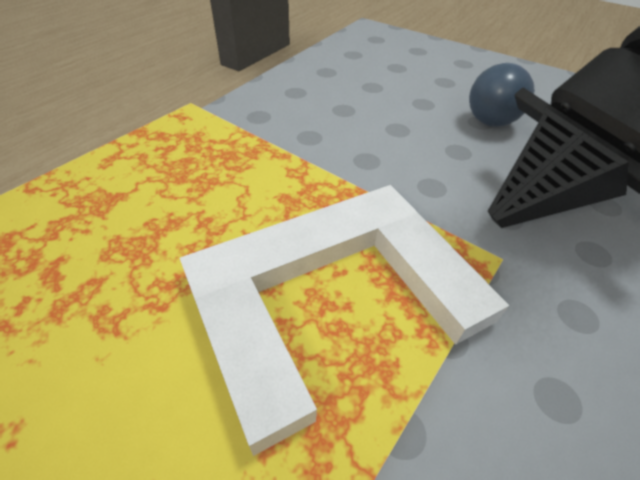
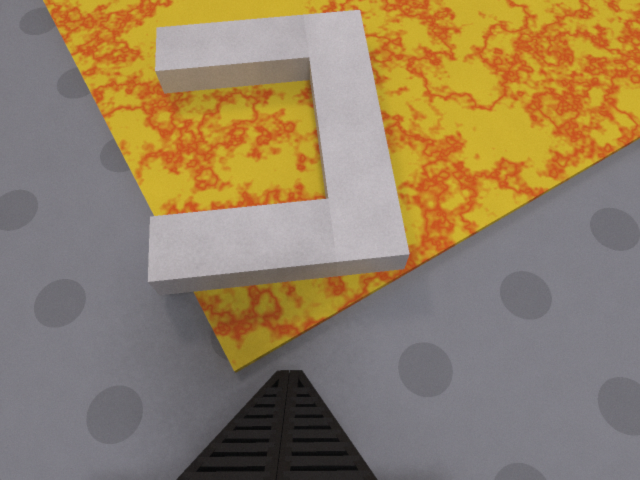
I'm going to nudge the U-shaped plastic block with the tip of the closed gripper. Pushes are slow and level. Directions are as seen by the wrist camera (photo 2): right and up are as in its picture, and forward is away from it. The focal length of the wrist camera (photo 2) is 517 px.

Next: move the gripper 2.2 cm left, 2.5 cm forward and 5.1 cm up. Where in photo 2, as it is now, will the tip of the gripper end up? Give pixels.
[228, 213]

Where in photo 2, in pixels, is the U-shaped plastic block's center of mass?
[292, 135]

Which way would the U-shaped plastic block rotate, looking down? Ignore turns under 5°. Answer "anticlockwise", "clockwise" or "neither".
clockwise
